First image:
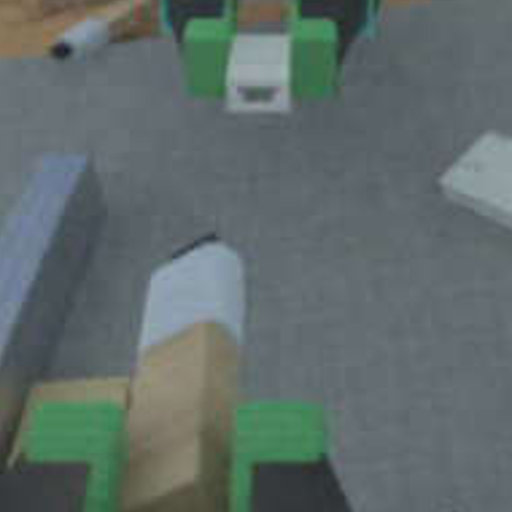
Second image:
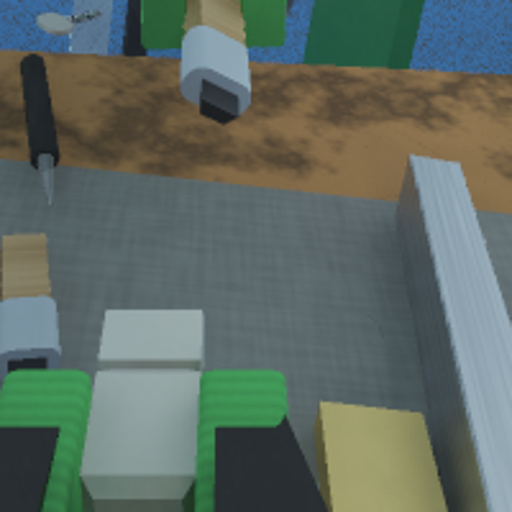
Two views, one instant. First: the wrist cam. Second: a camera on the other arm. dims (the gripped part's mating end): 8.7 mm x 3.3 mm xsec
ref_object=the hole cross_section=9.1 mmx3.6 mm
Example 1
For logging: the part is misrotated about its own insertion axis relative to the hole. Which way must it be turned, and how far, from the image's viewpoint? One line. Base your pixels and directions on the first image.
clockwise 31.8 degrees
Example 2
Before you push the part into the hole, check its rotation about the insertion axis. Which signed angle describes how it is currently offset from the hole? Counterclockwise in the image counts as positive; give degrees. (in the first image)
+31.8°
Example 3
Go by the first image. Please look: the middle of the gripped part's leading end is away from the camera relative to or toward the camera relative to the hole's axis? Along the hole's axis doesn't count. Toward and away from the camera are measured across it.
Away
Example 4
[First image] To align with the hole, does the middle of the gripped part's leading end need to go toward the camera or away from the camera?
Toward
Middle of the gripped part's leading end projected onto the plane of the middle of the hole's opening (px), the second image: [211, 334]
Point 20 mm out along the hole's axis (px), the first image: [255, 145]
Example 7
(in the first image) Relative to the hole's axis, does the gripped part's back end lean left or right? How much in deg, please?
Right, 1.8°
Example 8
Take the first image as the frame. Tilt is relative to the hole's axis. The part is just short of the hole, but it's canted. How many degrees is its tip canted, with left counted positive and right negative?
+1.8°
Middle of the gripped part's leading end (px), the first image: [199, 249]
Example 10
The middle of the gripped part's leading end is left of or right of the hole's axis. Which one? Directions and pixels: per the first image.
Left
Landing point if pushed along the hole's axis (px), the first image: [221, 99]
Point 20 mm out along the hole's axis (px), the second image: [165, 222]
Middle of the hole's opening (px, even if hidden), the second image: [155, 329]
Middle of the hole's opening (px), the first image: [258, 95]
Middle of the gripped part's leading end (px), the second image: [216, 114]
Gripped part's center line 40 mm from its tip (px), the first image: [177, 474]
